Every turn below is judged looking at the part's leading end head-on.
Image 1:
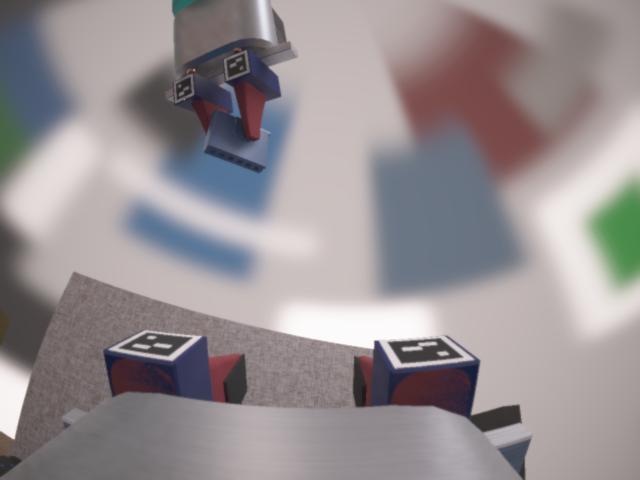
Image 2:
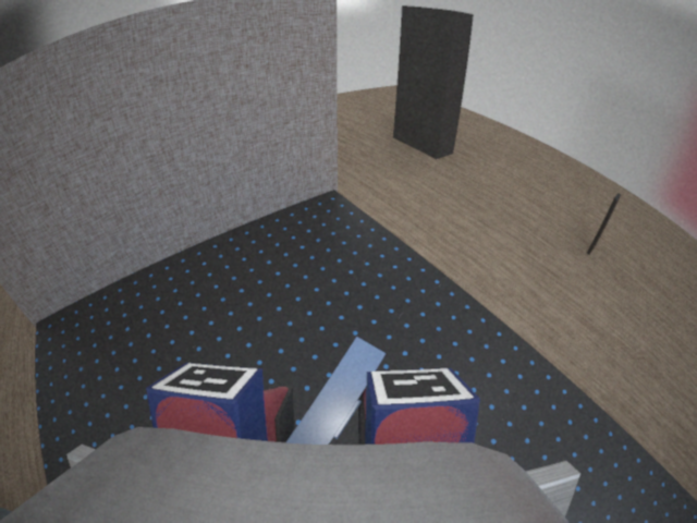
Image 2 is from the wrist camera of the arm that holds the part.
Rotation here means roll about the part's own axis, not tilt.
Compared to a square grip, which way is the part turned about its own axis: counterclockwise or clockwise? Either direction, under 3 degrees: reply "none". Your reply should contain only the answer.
counterclockwise
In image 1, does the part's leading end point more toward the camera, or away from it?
toward
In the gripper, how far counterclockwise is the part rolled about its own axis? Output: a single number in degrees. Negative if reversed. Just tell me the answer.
32
